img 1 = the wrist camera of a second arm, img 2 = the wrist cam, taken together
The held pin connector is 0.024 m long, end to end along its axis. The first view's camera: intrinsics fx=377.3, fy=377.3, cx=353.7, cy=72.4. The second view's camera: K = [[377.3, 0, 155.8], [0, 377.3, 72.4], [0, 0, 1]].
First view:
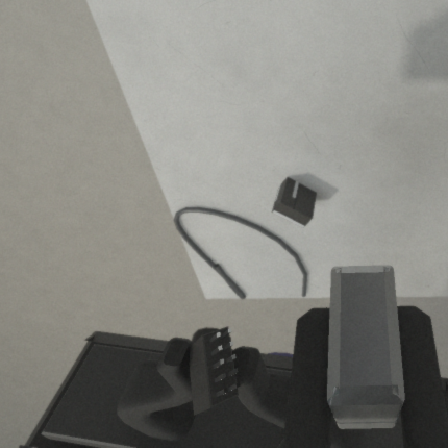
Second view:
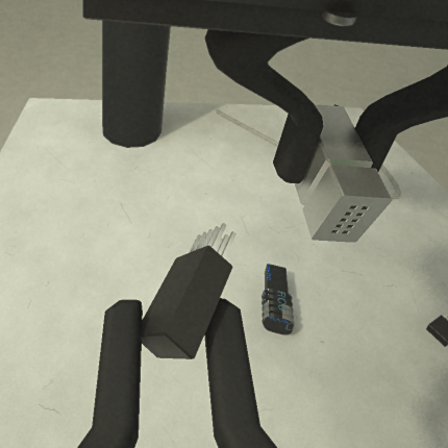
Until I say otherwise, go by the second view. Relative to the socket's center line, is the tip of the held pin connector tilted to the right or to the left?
right
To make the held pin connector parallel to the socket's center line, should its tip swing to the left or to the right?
left
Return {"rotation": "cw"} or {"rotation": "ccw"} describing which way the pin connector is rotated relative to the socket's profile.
{"rotation": "cw"}
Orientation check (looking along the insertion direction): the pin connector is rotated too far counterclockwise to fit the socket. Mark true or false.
False
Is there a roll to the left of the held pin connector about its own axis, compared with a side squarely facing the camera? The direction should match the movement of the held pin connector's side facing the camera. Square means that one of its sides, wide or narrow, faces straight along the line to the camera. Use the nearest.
no
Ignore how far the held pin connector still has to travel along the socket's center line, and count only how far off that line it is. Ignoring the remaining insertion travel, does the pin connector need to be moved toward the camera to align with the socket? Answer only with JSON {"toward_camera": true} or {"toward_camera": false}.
{"toward_camera": false}
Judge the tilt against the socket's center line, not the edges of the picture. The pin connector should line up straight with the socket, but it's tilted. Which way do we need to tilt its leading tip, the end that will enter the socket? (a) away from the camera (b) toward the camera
b
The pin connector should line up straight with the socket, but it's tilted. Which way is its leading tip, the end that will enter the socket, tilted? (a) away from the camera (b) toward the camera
a
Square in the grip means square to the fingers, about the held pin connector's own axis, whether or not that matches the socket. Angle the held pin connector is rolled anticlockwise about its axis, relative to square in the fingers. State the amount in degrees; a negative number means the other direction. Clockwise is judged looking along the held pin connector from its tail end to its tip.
-30.8
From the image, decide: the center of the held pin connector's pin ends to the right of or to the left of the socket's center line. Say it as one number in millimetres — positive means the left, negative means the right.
28.1
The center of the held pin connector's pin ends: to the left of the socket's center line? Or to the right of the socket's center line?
left
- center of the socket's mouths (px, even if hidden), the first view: (365, 366)
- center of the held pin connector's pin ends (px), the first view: (228, 359)
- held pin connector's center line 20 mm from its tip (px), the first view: (206, 373)
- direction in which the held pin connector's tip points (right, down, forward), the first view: [0.47, -0.64, -0.61]
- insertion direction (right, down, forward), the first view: [-0.03, -0.75, -0.66]
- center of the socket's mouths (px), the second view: (349, 220)
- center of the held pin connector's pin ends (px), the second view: (216, 234)
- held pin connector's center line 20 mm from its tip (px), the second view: (171, 326)
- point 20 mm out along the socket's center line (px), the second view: (391, 324)
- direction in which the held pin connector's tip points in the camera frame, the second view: [0.51, -0.54, 0.67]
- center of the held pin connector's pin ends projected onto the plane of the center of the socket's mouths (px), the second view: (214, 218)
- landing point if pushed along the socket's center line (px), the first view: (223, 354)
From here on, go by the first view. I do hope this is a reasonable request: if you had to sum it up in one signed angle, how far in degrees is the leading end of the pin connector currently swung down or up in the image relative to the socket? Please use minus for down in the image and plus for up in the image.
-1.5°
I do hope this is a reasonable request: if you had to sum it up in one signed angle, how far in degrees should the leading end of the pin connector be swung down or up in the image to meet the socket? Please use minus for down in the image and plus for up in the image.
+1.5°
